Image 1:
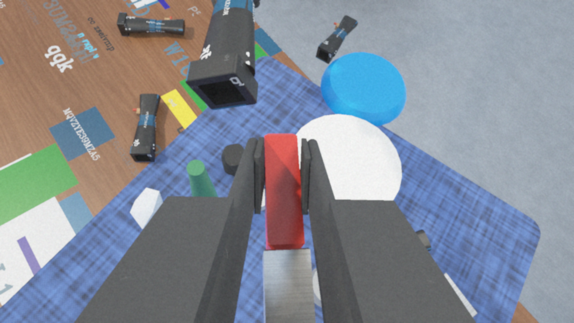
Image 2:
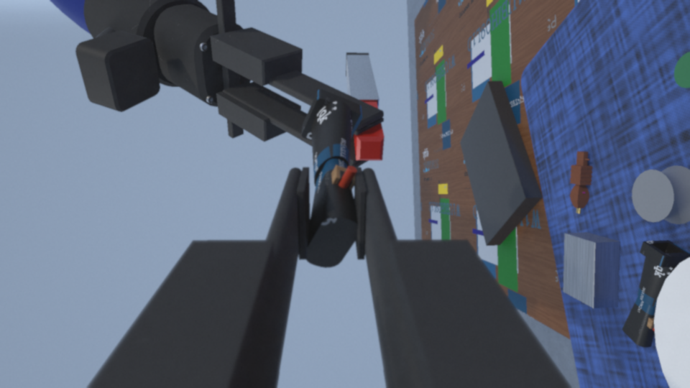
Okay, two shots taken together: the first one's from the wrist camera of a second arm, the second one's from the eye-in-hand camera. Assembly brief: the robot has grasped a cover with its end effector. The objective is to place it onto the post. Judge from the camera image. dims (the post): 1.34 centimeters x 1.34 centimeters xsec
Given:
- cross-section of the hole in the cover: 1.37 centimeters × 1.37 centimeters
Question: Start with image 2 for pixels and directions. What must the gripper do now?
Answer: Swing the cover's rear end 5.3° toward the camera, pivoting on its leading end. Twist it 23.5° counterclockwise, as seen from its rear end. Move the cover 16.7 mm right and 24.5 mm away from the camera. Then guide it straight on.

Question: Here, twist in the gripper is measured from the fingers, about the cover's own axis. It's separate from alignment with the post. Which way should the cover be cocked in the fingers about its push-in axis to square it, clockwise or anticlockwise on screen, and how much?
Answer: anticlockwise, 23.5°

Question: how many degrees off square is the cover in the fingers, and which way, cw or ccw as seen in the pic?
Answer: 23.5° cw

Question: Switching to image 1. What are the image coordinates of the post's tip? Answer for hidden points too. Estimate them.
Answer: (279, 139)

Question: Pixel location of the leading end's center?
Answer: (222, 93)

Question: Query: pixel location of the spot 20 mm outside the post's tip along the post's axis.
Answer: (277, 99)

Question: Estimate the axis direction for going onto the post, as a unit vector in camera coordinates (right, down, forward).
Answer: [0.05, 0.92, -0.38]

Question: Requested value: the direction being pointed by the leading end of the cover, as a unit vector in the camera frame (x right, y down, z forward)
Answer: [-0.04, 0.92, -0.39]

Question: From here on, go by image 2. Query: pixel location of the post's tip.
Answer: (370, 150)

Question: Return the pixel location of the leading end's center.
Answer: (331, 116)

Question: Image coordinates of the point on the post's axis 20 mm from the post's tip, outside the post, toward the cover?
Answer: (373, 171)

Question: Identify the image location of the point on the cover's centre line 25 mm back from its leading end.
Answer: (331, 147)

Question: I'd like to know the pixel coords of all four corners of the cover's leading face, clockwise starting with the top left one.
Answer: (318, 87), (362, 105), (343, 141), (301, 126)

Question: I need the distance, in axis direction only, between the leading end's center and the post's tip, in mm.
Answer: 9.8

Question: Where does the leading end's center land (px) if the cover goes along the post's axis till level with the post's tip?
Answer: (331, 107)

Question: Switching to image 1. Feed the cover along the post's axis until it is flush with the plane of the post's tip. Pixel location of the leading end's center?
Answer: (222, 116)
